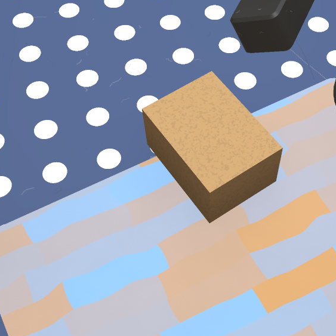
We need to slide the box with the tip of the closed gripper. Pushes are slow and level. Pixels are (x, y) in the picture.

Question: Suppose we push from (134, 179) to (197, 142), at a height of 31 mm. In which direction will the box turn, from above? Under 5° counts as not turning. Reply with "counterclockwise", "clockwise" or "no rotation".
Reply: no rotation
